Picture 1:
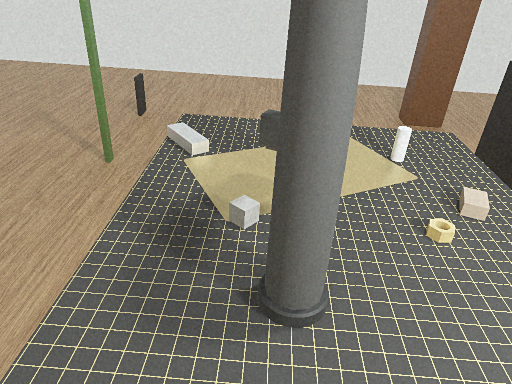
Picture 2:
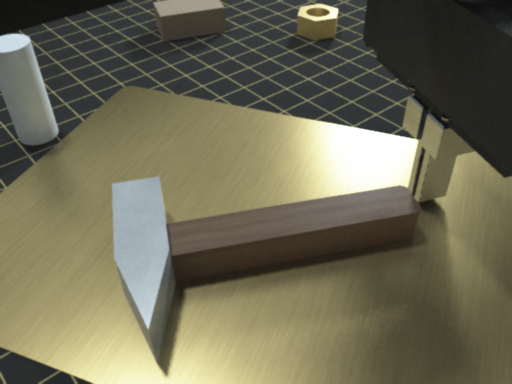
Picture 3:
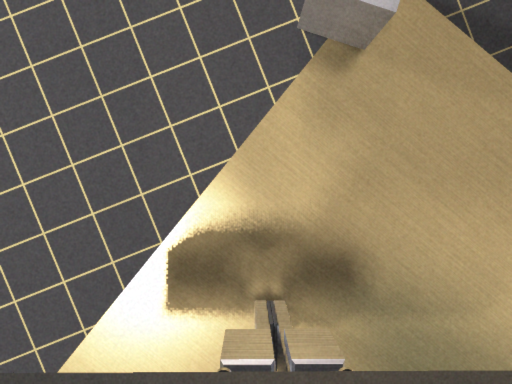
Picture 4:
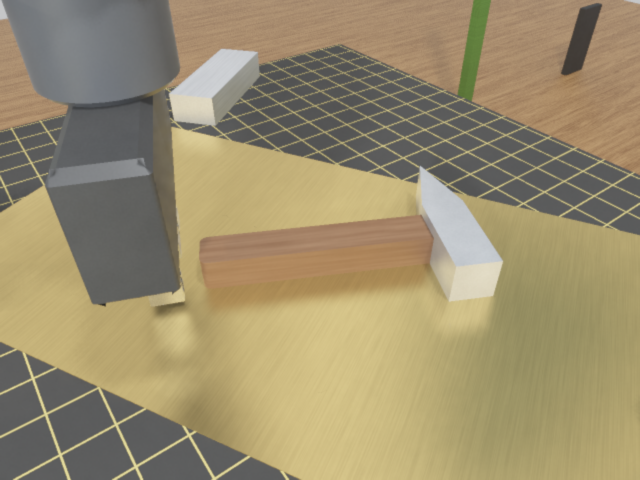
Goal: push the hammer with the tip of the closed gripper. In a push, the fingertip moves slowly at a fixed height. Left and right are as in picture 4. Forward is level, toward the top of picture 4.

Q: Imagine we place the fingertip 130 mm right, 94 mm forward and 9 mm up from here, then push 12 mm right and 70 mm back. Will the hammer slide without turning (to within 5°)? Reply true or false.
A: false
